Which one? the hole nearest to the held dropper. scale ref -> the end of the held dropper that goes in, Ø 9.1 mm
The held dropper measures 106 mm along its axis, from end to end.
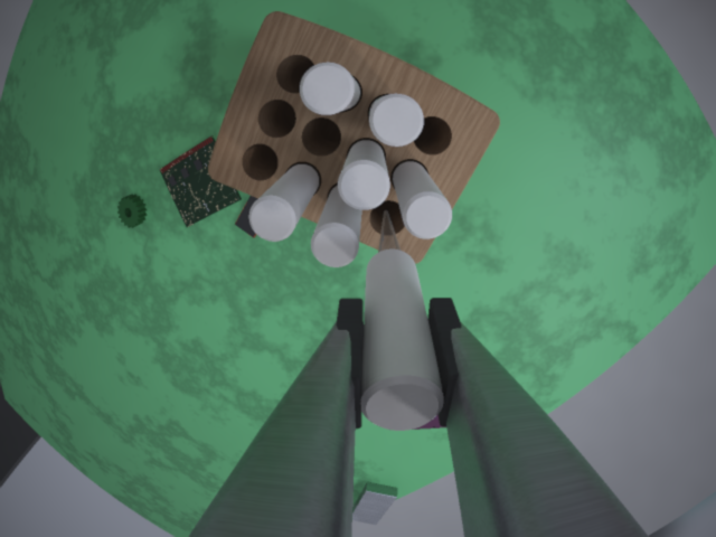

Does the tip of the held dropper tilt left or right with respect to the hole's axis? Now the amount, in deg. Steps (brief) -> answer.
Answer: Tip at [385, 212]
50 mm back along its center line: [390, 263]
If it were straight, that would be at [391, 264]
The difference has a component of 1.2 px left
At about 3.33 px/mm, that's 1.2 / 3.33 = 0.4 mm
Its back end leans asin(0.4 / 50) = 0° that way
Final answer: 0°
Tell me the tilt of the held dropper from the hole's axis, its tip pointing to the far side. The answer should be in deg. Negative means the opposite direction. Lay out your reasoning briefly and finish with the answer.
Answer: Tip at [385, 212]
50 mm back along its center line: [390, 263]
If it were straight, that would be at [391, 264]
The difference has a component of 0.5 px to the near side
At about 2.98 px/mm, that's 0.5 / 2.98 = 0.2 mm
Its back end leans asin(0.2 / 50) = 0° that way
Final answer: 0
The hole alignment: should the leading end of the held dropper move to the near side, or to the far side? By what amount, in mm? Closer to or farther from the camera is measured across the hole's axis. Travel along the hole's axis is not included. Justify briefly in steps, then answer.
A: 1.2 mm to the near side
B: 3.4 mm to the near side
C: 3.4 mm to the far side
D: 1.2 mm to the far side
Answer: Tip at [385, 212], hole at [388, 218]
Gap along the axis ≈ 1.6 mm
Pushed straight in, it lands at [385, 211]
Its miss has a component of 7.3 px to the near side
Scale that way ≈ 2.17 px/mm
Offset = 7.3 / 2.17 = 3.4 mm
Final answer: C
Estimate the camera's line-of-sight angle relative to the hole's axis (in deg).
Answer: 19°
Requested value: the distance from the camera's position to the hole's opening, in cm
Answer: 15.6 cm
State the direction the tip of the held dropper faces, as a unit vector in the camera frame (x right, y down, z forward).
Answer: [0.02, -0.47, 0.88]
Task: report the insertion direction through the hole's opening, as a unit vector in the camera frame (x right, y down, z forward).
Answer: [0.01, -0.48, 0.88]
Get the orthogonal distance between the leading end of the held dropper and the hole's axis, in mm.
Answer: 3.4 mm
